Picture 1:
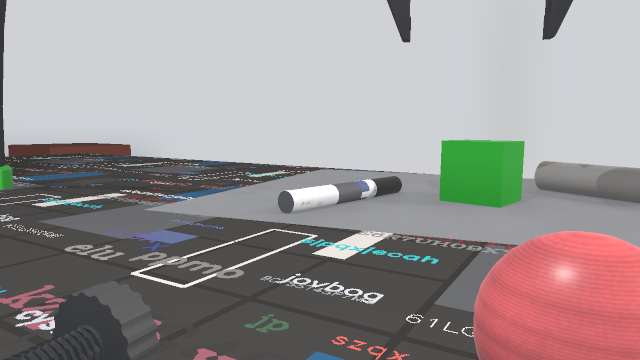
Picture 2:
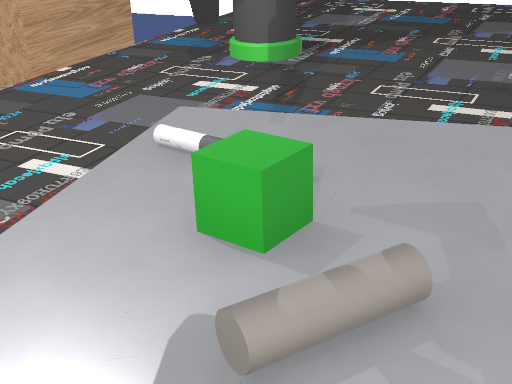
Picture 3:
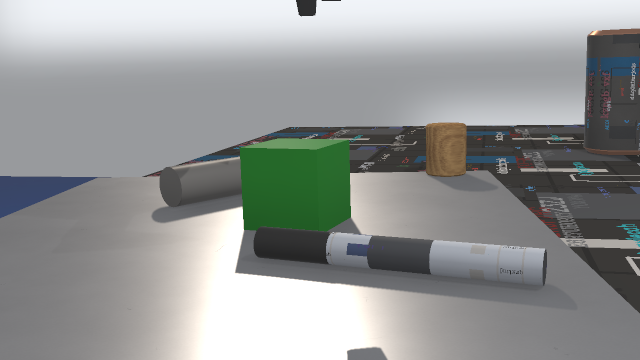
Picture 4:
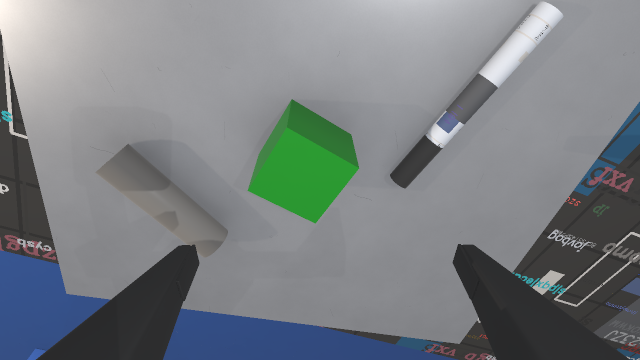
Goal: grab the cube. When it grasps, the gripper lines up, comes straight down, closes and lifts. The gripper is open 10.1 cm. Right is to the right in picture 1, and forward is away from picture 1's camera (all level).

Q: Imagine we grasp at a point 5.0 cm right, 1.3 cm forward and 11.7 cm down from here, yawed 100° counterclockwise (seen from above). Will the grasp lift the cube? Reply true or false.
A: false
